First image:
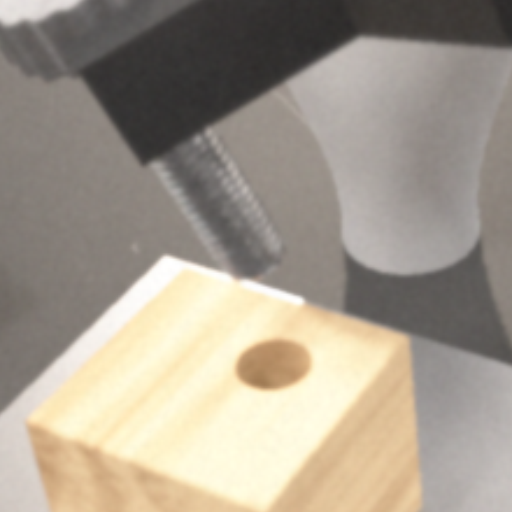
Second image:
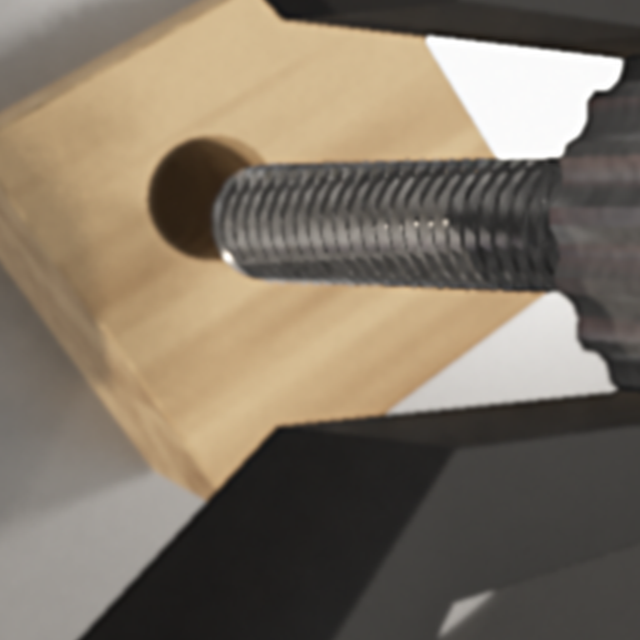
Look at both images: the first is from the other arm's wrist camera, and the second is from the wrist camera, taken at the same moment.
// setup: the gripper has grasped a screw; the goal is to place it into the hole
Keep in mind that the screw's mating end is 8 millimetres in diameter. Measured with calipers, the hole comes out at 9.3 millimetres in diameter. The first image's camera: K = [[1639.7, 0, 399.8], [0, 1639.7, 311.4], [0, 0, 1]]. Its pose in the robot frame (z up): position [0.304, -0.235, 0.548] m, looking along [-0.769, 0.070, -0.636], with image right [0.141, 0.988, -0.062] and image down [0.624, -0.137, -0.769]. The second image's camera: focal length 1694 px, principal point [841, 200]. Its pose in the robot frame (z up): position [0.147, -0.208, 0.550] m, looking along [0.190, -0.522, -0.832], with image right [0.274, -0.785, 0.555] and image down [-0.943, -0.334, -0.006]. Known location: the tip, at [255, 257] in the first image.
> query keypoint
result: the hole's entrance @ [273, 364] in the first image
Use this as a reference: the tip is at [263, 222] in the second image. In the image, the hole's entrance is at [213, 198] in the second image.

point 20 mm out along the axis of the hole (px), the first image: [253, 227]
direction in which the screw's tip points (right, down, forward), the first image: [0.35, 0.62, 0.70]
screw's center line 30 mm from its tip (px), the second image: [587, 225]
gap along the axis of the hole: 14.6 mm
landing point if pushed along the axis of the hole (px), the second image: [209, 221]
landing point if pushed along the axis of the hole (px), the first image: [270, 355]
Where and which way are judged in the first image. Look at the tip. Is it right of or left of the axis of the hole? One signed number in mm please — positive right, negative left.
-0.2
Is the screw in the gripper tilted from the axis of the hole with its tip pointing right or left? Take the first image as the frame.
right
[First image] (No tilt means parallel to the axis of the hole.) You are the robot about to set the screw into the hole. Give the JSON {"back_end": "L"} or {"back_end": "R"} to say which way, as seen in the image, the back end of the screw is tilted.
{"back_end": "L"}
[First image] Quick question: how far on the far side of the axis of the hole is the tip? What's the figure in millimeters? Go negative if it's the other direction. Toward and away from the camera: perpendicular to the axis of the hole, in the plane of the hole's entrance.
1.7
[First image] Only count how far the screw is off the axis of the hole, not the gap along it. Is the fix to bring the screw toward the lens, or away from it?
Toward the lens, 1.7 mm.
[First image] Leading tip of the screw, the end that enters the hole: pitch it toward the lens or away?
Toward the lens
